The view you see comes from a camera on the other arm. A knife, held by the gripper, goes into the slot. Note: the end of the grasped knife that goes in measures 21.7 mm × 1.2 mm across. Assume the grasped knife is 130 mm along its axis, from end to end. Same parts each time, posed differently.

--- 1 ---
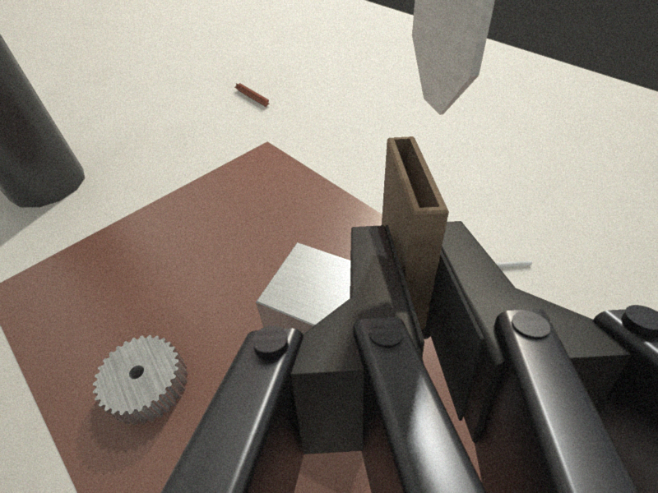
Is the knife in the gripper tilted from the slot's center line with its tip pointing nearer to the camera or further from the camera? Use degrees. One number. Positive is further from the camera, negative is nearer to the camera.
0

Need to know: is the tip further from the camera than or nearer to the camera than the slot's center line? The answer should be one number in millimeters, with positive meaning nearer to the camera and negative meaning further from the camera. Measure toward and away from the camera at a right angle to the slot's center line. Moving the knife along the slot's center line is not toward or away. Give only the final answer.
-1

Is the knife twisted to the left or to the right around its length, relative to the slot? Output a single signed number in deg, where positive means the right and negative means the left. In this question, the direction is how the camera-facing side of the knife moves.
+8

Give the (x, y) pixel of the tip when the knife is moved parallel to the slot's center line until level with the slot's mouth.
[424, 167]

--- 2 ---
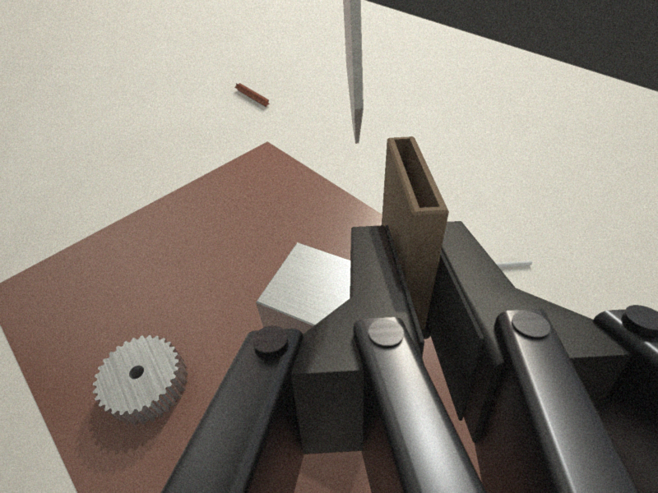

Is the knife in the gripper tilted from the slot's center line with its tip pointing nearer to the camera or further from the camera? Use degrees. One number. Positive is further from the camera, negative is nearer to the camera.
-2

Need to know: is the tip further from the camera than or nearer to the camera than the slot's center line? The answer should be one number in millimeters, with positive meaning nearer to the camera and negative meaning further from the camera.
+4

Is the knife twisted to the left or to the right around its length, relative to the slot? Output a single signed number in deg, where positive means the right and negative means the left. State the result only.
-1

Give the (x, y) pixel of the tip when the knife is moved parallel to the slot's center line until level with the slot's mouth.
[355, 176]

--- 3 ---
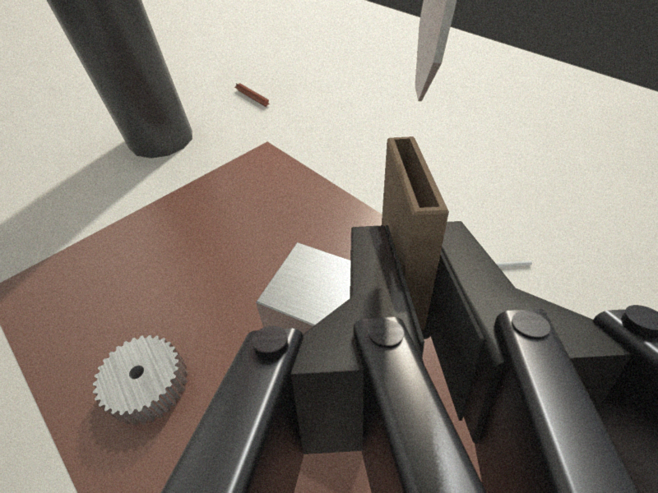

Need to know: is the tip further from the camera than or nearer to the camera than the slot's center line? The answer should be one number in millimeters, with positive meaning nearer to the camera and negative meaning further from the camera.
-4

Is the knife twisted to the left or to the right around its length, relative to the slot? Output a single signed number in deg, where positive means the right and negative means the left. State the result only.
-7

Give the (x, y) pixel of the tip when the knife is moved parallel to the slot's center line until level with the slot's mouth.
[410, 156]

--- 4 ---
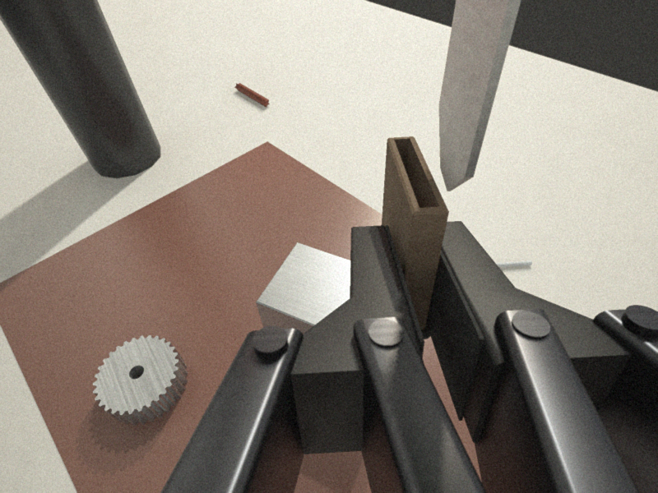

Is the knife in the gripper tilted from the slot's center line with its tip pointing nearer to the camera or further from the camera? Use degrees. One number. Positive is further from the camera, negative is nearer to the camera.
+4

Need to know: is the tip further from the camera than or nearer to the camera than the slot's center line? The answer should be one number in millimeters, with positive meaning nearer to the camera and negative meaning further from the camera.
+3

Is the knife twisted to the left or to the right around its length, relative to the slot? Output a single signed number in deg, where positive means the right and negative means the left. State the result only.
-5

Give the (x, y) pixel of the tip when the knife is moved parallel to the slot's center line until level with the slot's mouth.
[444, 180]

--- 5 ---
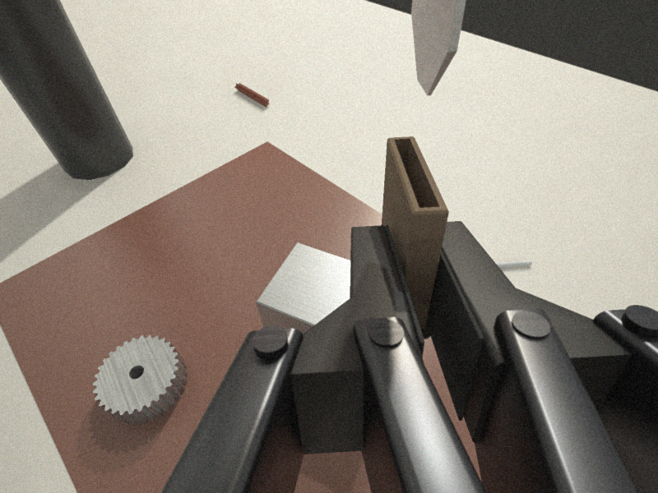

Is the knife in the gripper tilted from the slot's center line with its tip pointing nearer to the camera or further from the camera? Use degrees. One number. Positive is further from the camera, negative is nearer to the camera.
0

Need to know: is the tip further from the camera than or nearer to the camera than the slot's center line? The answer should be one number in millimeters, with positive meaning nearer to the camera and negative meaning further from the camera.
0

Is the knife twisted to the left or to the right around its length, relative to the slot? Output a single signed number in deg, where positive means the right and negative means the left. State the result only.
0

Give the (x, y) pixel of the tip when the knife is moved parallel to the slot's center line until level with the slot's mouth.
[413, 168]

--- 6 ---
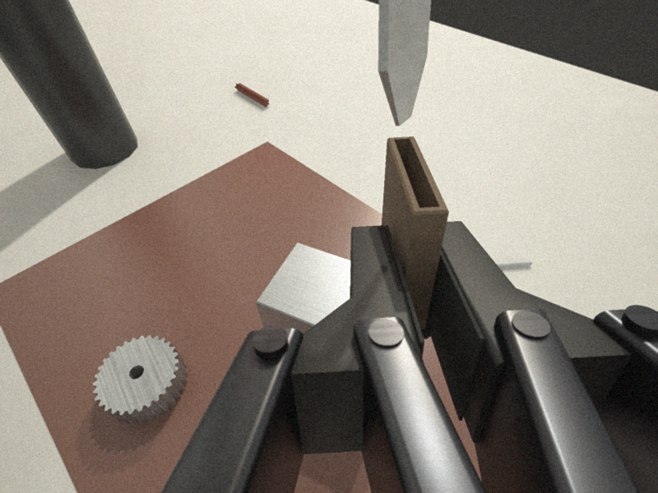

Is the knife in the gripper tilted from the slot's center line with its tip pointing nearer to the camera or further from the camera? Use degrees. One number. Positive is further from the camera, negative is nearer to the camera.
-11

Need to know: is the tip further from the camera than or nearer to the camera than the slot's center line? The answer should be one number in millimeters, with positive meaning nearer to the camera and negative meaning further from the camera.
+6

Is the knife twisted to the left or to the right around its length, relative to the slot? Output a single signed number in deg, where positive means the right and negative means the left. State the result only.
-26

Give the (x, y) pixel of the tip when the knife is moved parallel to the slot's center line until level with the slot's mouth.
[397, 185]

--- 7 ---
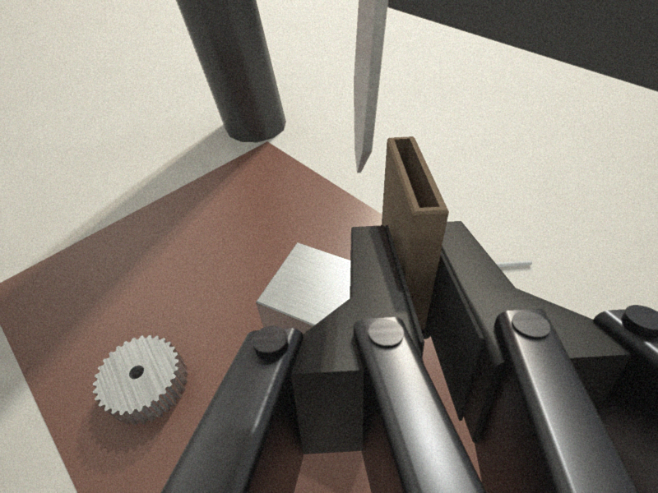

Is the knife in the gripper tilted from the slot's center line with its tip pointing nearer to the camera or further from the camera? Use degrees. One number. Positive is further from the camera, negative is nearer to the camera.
+2

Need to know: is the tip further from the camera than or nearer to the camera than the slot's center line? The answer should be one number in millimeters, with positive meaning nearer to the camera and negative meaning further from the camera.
+9

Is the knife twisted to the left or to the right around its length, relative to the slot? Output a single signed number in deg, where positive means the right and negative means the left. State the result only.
-2

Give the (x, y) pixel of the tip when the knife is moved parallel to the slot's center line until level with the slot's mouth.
[357, 193]
